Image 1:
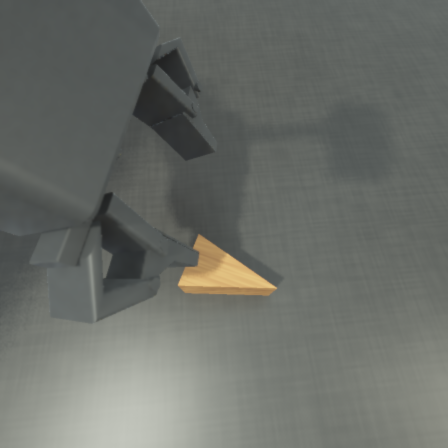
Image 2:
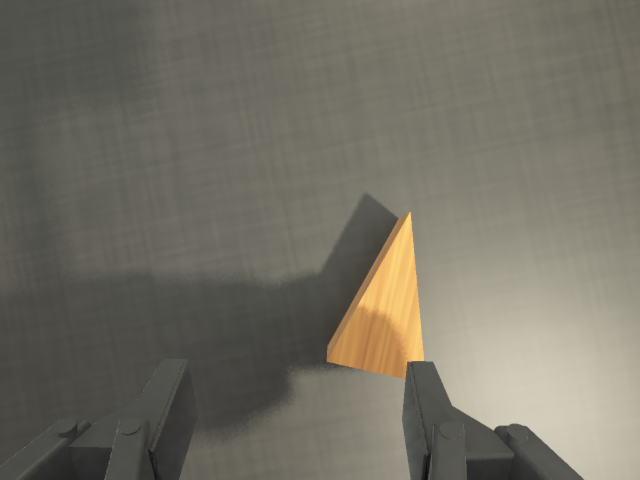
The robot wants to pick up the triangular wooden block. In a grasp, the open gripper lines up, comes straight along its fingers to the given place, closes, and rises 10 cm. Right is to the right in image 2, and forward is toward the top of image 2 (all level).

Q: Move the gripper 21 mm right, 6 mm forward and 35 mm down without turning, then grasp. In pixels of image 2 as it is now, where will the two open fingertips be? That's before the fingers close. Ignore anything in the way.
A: [280, 348] and [452, 350]

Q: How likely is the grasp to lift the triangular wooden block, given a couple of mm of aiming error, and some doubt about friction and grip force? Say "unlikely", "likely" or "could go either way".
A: likely

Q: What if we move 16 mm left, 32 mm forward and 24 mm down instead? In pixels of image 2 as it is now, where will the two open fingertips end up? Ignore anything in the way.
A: [167, 274] and [346, 275]

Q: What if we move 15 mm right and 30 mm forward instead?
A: [245, 284] and [456, 285]

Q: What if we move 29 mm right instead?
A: [294, 389] and [507, 392]

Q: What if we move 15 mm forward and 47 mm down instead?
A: [227, 317] and [386, 318]

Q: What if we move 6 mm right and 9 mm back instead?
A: [215, 419] and [427, 422]

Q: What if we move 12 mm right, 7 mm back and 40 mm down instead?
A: [256, 380] and [422, 382]

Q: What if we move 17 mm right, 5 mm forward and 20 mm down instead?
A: [262, 358] and [448, 360]

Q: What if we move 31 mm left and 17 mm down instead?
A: [112, 374] and [299, 376]
